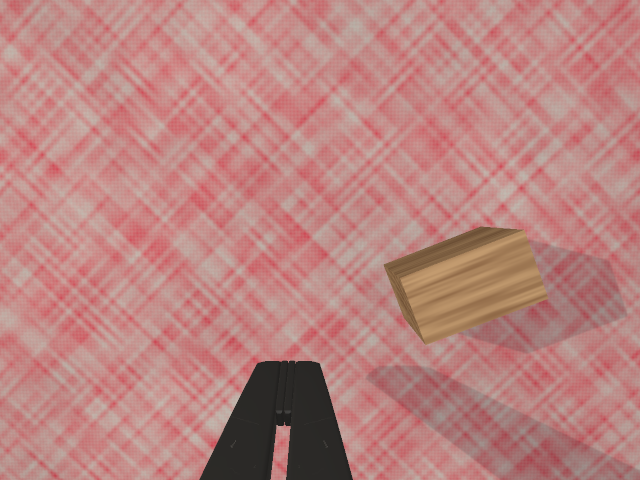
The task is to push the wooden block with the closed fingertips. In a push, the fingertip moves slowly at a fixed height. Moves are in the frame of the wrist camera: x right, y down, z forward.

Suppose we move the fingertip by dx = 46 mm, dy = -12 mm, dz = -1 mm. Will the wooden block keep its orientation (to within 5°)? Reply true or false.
false

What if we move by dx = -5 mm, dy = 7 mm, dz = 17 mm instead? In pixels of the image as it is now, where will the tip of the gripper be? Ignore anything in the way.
(278, 369)

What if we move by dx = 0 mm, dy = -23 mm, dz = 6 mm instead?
(291, 286)

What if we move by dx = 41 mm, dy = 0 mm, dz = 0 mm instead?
(422, 367)

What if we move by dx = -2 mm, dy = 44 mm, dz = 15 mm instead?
(286, 477)

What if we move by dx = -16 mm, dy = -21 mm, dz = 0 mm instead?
(235, 296)

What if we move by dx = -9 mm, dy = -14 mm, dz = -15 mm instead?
(247, 334)
